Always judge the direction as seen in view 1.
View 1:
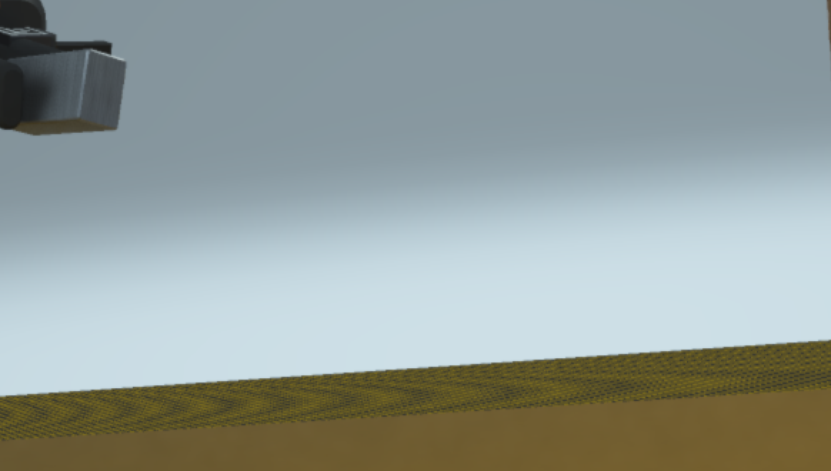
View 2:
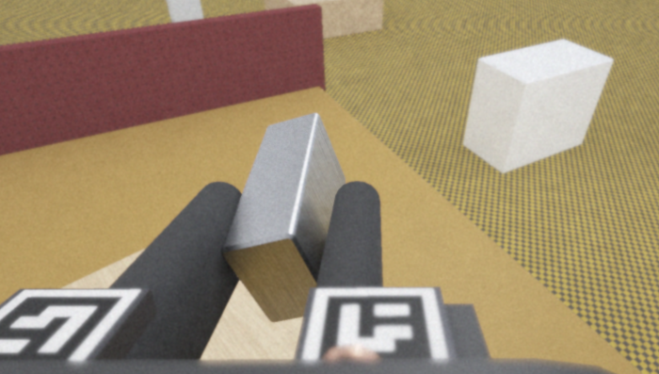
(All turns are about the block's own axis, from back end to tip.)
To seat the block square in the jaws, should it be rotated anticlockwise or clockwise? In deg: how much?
16 degrees anticlockwise
